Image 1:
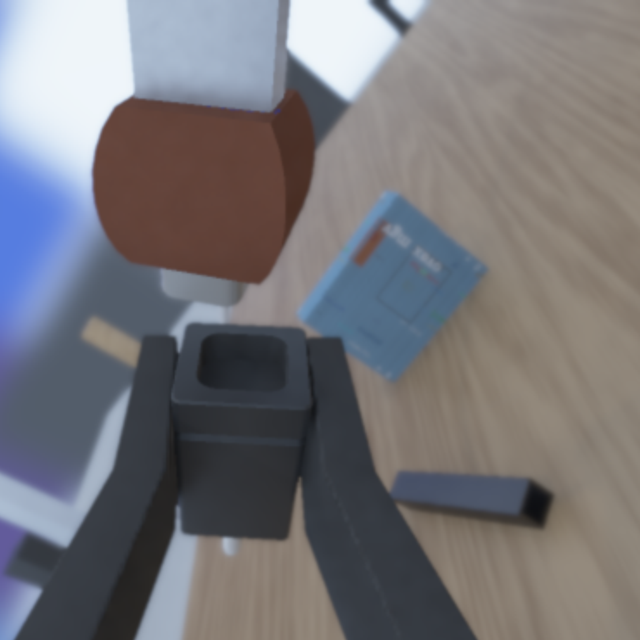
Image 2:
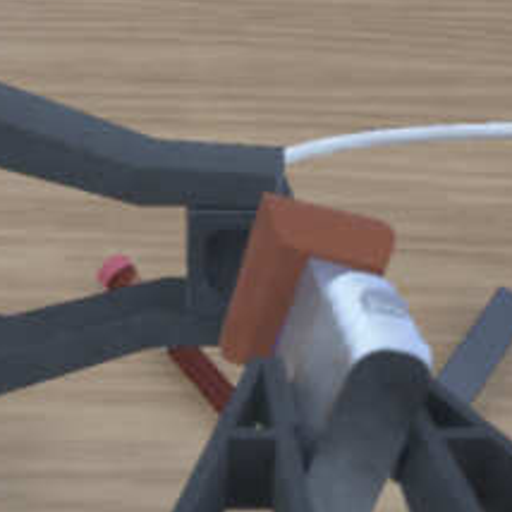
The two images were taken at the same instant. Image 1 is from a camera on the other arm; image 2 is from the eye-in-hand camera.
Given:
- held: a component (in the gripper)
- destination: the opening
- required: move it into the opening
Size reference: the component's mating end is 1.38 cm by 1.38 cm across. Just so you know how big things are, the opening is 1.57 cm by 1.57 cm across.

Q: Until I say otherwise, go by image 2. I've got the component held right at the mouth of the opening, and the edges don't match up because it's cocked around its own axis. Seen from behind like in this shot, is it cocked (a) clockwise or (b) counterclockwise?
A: a

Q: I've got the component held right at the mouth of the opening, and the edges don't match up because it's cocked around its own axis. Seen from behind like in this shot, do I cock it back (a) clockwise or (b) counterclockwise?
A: b

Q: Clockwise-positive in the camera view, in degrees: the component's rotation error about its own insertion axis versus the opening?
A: 14°

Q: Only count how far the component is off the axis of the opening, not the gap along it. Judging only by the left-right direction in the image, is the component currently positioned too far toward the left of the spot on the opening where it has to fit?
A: No

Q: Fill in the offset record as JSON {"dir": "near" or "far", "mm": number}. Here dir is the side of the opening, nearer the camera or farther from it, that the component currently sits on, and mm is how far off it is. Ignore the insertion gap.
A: {"dir": "near", "mm": 4}

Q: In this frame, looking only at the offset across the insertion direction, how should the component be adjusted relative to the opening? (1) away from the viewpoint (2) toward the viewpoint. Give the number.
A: 1

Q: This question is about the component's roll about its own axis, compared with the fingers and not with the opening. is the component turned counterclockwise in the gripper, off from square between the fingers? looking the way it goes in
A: no

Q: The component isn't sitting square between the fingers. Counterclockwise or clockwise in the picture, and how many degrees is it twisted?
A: Clockwise, 14°

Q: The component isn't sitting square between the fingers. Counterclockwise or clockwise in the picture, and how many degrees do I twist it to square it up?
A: Counterclockwise, 14°
